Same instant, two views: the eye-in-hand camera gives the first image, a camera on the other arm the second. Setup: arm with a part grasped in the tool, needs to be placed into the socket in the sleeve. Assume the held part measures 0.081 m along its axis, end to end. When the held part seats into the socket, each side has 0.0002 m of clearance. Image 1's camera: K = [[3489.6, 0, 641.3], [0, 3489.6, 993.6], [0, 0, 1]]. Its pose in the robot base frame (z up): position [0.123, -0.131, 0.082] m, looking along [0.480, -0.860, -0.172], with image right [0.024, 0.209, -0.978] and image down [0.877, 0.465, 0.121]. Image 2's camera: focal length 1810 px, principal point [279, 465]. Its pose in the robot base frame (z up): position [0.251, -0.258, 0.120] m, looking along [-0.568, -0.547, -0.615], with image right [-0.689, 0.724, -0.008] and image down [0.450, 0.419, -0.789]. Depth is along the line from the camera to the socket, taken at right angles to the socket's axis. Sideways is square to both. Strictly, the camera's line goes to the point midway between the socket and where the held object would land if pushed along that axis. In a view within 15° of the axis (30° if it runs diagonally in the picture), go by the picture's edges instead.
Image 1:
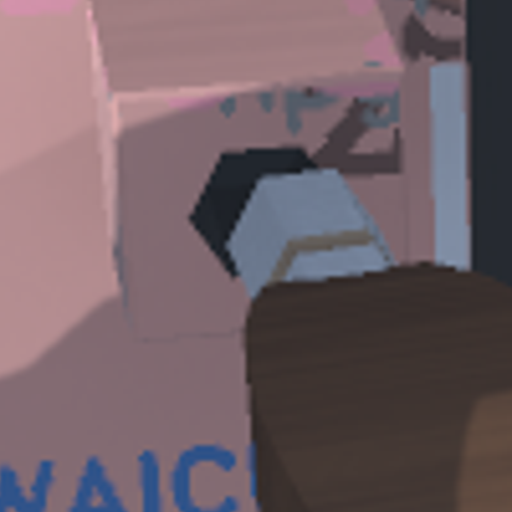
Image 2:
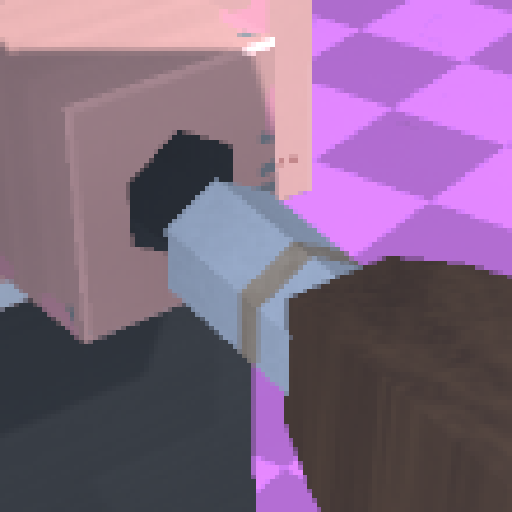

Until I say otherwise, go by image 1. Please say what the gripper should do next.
Tilt the part's tail end 4° to the left and 2° toward the viewer, pivoting on its tip. Shift the part 2 mm to the left. Then slide it straight in.
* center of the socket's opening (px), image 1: [266, 212]
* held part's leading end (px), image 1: [300, 231]
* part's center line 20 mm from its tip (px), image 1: [380, 395]
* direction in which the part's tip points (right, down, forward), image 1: [-0.29, -0.60, 0.74]
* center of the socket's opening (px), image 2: [182, 195]
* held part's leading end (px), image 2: [214, 236]
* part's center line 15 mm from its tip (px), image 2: [358, 358]
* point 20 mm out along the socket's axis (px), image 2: [380, 331]
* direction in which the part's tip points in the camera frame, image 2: [-0.59, -0.56, 0.59]
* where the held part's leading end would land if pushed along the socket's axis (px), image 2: [185, 215]
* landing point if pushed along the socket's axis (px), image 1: [293, 207]
